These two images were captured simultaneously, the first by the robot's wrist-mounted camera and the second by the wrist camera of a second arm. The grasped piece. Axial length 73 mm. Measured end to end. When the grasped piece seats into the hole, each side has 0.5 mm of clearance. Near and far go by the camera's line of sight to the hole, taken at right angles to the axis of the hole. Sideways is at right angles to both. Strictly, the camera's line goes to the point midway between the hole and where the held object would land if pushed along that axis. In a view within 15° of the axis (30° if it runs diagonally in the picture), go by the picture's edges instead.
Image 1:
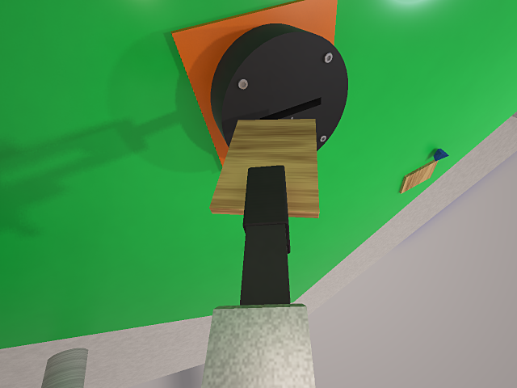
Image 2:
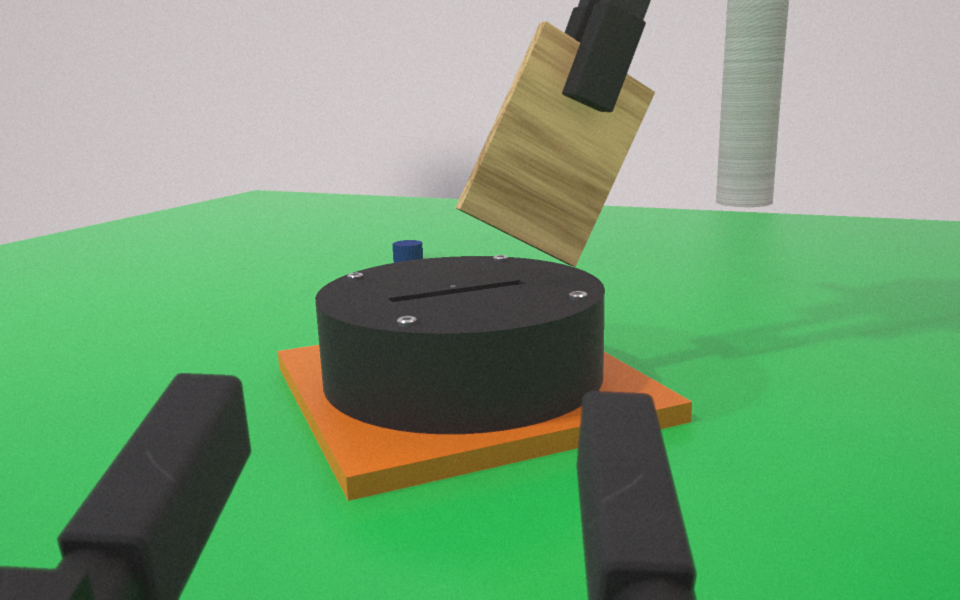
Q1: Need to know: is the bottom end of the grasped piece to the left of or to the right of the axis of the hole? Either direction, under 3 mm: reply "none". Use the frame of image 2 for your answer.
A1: Right
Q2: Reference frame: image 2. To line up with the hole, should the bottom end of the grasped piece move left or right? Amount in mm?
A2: 22 mm left
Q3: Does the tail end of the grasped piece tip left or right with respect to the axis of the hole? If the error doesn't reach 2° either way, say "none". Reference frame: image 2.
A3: Right
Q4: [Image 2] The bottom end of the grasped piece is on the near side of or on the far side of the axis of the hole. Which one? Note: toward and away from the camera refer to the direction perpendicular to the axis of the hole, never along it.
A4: Far side
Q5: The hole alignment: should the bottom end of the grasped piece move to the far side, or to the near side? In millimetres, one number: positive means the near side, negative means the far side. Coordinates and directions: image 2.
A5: 2
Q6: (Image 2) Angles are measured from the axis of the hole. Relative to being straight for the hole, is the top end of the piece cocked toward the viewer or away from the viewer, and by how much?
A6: Away from the viewer, 16°
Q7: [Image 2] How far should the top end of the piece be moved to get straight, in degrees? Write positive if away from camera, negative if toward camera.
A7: -16°
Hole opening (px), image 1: (291,111)
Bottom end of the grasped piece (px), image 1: (276,122)
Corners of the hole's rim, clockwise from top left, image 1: (259,118), (321,97), (320,104), (260,125)
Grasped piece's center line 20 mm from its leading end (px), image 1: (273,141)
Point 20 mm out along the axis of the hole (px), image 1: (304,122)
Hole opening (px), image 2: (458,290)
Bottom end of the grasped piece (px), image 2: (517,238)
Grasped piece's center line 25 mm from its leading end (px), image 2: (545,176)
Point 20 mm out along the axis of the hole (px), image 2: (456,238)
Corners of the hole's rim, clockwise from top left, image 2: (387,298), (519,280), (526,283), (392,302)
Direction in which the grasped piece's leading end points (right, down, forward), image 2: [-0.42, 0.91, 0.01]
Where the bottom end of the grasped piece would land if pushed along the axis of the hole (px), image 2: (517,287)
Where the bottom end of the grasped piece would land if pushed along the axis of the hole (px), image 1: (265,111)
